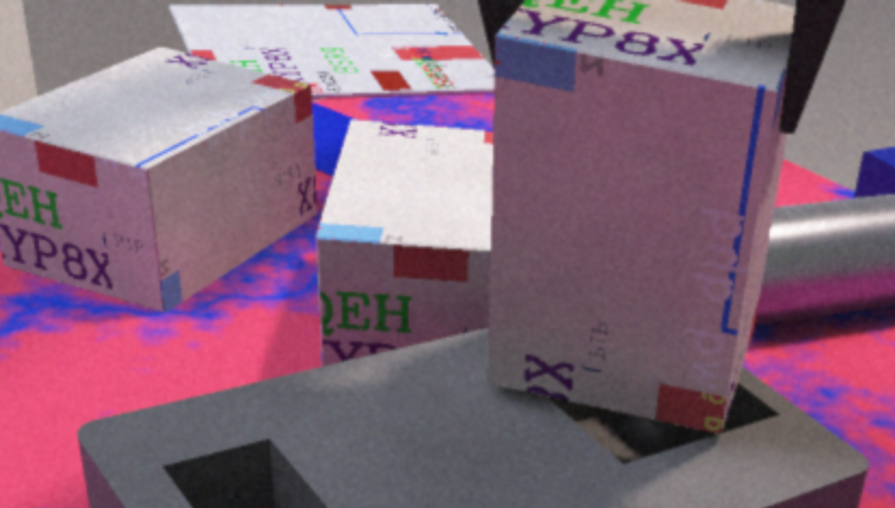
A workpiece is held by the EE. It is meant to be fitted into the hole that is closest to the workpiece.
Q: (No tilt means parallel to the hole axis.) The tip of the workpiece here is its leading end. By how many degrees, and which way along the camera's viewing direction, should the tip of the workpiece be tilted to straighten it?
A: 5° toward the camera

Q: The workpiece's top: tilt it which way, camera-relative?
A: Away from the camera.

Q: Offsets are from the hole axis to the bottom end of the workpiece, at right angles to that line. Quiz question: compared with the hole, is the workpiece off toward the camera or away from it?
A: Away from it

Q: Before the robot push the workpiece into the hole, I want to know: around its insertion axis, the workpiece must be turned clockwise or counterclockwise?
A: Clockwise

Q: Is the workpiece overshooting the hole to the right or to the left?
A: left
